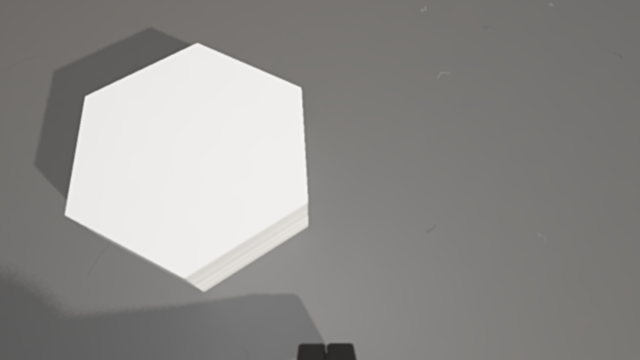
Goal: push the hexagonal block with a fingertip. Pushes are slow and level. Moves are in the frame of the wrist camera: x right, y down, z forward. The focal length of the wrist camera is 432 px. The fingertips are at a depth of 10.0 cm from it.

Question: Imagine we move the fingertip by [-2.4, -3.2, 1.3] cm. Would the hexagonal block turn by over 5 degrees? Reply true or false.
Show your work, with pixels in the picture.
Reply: The push goes from [325, 358] to [234, 216].
In the picture, it goes mostly up.
The center of mass is at [200, 163].
The push's line passes through the center of mass.
Pushing up, through the center of mass, slides it with almost no turn.
Answer: false
